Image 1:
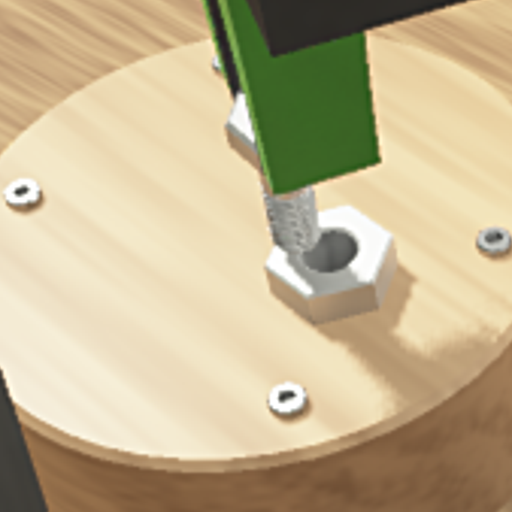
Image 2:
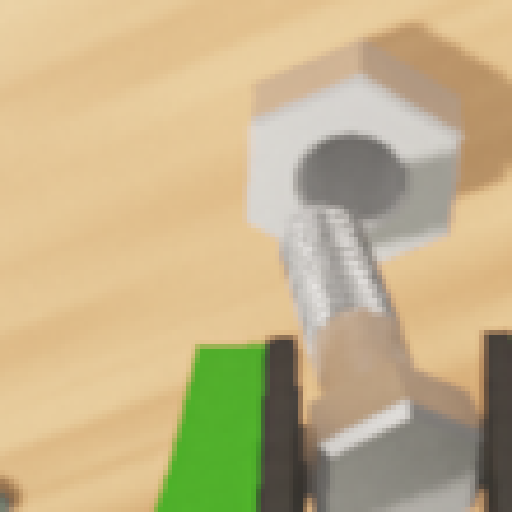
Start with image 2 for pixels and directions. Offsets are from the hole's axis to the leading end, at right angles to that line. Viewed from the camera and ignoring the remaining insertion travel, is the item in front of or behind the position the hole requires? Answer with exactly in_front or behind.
behind
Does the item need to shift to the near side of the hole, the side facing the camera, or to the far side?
near
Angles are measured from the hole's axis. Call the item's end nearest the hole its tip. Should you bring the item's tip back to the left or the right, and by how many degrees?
The right, 13°
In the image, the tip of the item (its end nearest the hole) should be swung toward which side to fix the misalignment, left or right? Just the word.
right
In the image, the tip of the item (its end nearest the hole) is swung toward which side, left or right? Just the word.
left
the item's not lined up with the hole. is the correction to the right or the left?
to the right
